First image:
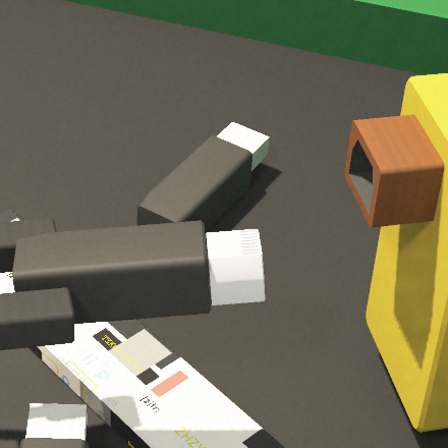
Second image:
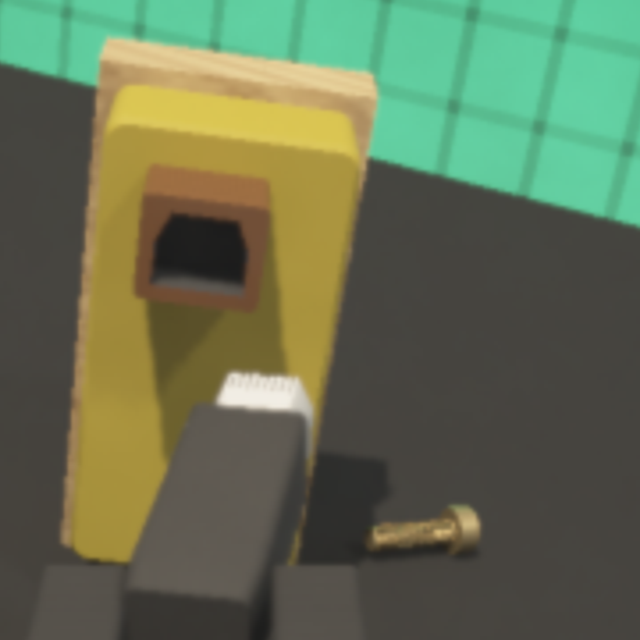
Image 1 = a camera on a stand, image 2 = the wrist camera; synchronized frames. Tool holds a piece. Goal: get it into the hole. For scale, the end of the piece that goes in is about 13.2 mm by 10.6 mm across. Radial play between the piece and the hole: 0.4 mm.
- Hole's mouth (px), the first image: (361, 173)
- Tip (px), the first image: (261, 261)
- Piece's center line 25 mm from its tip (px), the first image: (143, 271)
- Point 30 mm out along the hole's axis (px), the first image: (227, 187)
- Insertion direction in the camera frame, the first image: [0.98, -0.09, 0.18]
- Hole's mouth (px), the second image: (200, 254)
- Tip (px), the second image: (264, 409)
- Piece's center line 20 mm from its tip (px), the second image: (238, 488)
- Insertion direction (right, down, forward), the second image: [0.00, -0.52, 0.85]
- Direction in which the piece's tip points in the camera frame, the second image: [0.17, -0.58, 0.79]
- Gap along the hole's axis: 0.0245 m
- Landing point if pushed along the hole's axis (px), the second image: (264, 339)
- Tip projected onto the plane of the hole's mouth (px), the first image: (371, 248)

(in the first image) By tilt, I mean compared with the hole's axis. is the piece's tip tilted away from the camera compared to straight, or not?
no

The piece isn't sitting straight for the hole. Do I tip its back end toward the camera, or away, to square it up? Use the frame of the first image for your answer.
Toward

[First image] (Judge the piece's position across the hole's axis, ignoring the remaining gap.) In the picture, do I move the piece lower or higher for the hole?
Move it higher in the picture.

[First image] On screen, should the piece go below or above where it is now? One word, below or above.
above

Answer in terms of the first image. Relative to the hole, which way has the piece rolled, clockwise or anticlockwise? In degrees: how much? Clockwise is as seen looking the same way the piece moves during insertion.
8° anticlockwise

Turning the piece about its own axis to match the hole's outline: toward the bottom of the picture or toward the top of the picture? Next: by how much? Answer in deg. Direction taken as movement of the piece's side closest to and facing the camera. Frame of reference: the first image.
8° down
